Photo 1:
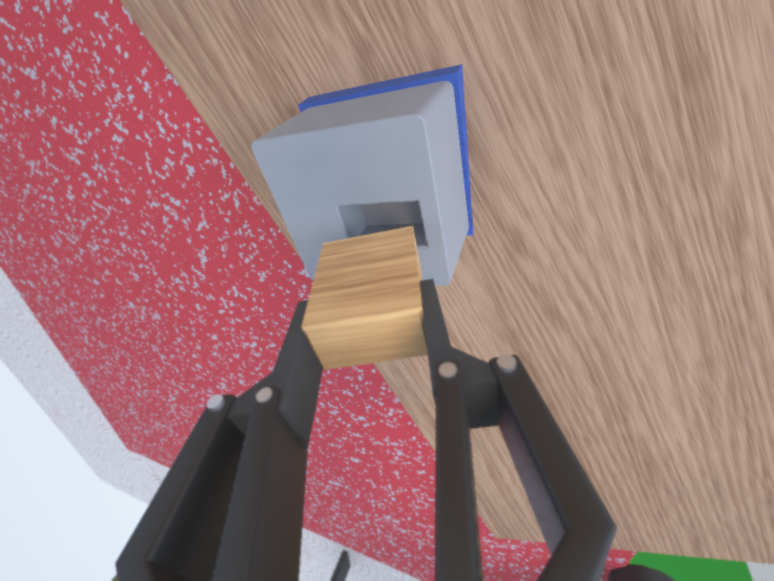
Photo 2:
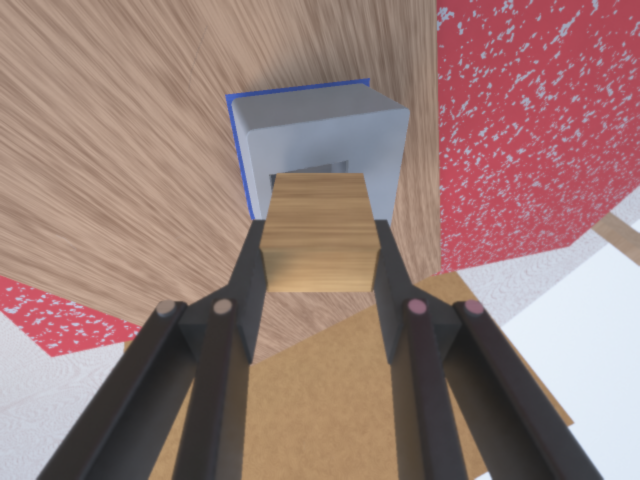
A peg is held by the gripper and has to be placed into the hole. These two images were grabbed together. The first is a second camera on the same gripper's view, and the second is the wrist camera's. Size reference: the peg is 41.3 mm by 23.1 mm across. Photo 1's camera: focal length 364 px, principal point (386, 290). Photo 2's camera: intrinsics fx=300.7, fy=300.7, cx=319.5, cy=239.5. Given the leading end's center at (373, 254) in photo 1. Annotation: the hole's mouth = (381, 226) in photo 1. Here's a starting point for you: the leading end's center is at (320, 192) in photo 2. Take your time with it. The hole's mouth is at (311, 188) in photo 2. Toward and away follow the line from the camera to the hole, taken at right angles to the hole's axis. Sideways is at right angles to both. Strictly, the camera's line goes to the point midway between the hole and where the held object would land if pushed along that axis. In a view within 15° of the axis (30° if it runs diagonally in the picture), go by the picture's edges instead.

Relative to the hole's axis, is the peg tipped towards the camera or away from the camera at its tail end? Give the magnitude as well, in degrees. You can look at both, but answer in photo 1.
towards, 13°
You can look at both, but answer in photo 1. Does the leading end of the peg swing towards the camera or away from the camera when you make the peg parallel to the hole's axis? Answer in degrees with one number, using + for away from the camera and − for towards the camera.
-13
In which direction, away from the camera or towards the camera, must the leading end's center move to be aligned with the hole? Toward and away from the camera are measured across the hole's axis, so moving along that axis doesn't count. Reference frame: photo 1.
towards
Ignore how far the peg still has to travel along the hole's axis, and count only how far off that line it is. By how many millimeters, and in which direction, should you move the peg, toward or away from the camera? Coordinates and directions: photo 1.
4.3 mm toward the camera
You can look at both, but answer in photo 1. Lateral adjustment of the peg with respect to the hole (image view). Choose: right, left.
Left
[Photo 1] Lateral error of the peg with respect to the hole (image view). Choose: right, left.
Right
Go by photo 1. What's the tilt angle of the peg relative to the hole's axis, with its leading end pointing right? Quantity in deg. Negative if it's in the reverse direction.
-15
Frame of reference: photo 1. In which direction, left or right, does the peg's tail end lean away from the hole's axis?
right
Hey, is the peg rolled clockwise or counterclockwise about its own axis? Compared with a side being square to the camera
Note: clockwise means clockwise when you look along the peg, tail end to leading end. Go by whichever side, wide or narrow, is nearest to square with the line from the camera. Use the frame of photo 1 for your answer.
counterclockwise
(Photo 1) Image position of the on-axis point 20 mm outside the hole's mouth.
(366, 250)
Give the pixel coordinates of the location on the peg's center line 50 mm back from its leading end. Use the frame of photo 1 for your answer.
(369, 330)
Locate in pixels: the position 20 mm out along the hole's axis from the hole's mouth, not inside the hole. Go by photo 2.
(323, 207)
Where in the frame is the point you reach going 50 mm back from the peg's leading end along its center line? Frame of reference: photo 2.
(320, 261)
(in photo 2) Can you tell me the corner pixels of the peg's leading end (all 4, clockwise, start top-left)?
(279, 174), (360, 174), (356, 209), (283, 209)
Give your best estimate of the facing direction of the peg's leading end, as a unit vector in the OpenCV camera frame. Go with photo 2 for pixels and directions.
[0.00, -0.64, 0.77]
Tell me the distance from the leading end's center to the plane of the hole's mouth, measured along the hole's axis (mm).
15.0 mm
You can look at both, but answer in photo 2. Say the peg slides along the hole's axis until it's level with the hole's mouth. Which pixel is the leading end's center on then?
(310, 178)
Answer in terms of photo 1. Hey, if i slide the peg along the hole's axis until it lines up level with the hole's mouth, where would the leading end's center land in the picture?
(384, 237)
